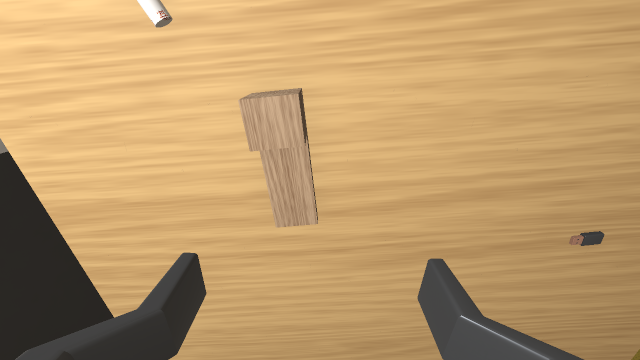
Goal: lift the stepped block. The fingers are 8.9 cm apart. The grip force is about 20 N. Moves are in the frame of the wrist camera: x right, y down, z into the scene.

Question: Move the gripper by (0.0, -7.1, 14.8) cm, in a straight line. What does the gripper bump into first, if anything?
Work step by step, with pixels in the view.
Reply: Path of the gripper's tip: (313, 277) to (316, 147)
Height above the table: 19.0 cm to 2.6 cm
After 14.5 cm, a finger hits the stepped block at (265, 140).
Answer: The stepped block
